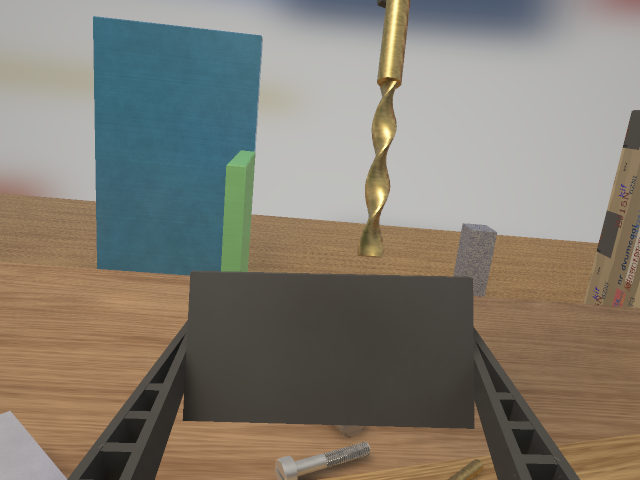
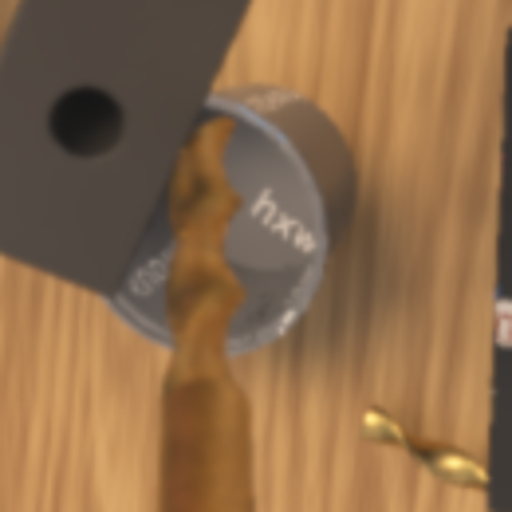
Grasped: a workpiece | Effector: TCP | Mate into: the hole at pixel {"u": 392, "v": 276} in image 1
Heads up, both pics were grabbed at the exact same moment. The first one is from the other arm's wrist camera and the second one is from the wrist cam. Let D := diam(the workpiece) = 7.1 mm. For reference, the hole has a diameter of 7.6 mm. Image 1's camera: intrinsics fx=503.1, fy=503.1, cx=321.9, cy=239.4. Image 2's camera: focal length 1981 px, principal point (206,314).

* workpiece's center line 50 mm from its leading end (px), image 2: (205,411)
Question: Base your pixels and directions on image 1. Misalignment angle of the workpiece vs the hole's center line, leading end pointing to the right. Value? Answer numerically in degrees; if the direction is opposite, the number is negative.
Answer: -6
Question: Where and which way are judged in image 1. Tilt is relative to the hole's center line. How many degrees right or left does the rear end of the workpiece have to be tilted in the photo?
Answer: 6° left.
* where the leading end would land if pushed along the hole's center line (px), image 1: (369,278)
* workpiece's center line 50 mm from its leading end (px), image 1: (388,86)
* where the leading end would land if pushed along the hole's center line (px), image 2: (206,123)
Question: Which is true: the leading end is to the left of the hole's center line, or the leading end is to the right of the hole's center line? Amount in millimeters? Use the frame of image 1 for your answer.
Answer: left, 6.1 mm
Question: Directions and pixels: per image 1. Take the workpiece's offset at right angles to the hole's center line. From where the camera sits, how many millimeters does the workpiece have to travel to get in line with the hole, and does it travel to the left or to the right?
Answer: 6.1 mm, to the right
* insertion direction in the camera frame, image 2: [0.00, -0.39, 0.92]
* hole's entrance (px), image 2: (87,124)
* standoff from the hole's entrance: 5.9 mm
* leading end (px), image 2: (206,141)
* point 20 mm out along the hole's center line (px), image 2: (75,190)
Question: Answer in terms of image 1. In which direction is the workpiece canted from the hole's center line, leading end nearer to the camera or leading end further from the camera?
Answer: nearer
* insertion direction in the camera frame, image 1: [-0.02, 0.99, -0.11]
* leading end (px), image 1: (369,256)
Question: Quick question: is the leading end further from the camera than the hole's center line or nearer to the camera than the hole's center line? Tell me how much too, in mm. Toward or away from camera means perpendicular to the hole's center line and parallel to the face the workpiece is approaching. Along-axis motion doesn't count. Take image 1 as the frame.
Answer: further, 10.5 mm
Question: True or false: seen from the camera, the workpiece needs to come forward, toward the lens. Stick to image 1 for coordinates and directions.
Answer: True
